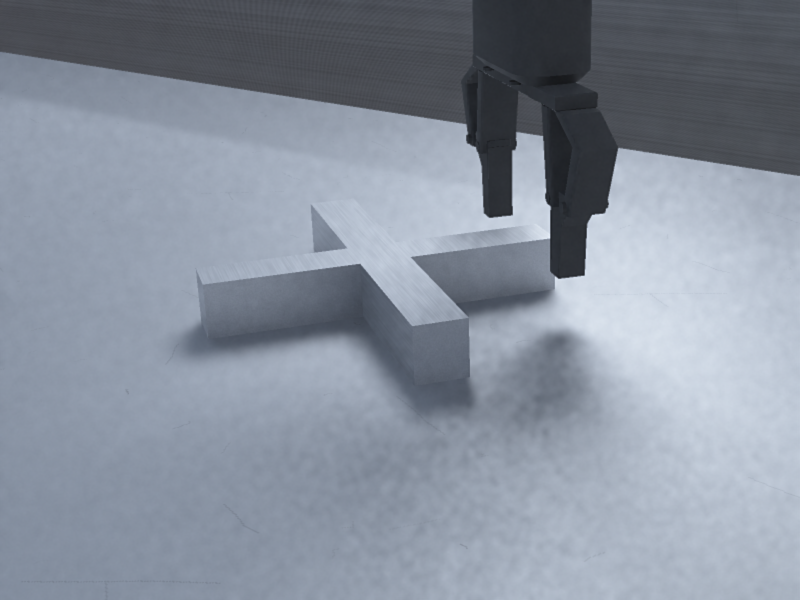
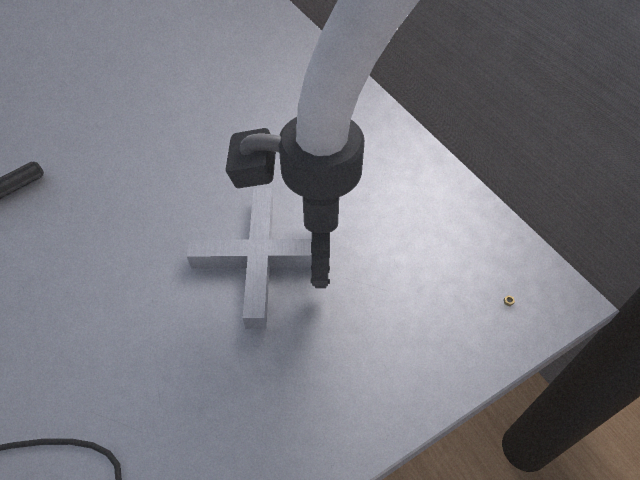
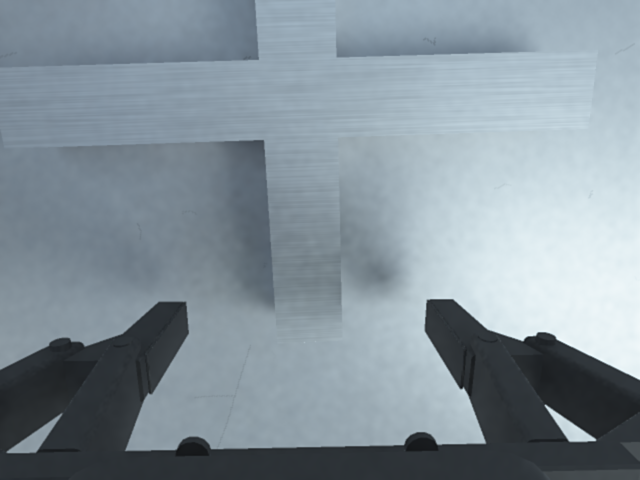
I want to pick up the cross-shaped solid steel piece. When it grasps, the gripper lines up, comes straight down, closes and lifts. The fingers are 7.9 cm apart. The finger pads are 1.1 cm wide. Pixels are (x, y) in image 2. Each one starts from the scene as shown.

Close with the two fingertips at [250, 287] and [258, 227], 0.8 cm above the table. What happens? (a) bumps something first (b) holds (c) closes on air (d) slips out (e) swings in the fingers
a

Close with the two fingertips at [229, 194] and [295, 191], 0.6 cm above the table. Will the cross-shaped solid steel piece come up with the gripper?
No

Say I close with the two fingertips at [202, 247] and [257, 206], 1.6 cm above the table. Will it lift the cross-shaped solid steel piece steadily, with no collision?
No
